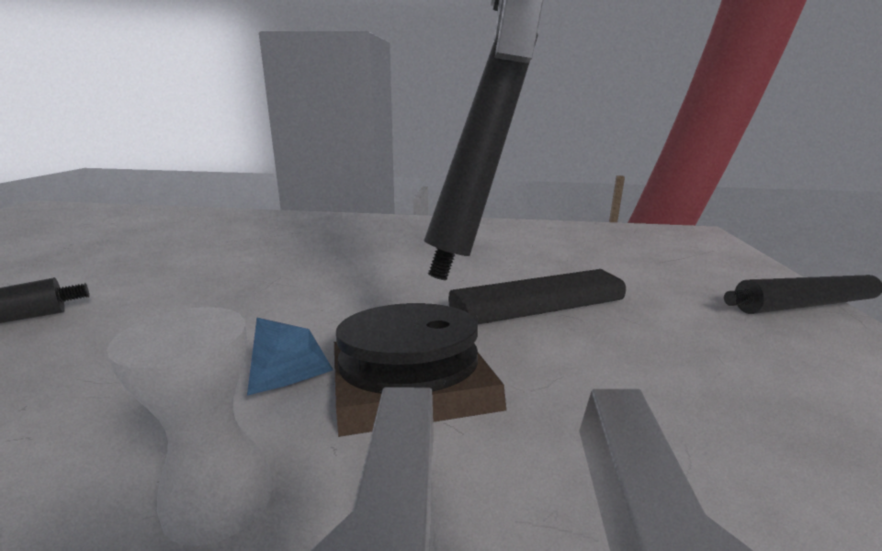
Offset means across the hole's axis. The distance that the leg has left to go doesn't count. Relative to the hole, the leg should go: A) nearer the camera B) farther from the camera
B

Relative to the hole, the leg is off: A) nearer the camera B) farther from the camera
A

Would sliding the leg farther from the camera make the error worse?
No

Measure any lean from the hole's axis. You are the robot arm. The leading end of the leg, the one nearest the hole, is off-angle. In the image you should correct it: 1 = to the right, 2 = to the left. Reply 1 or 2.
1

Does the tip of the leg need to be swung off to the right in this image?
Yes.

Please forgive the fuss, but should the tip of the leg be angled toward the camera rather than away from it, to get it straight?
No
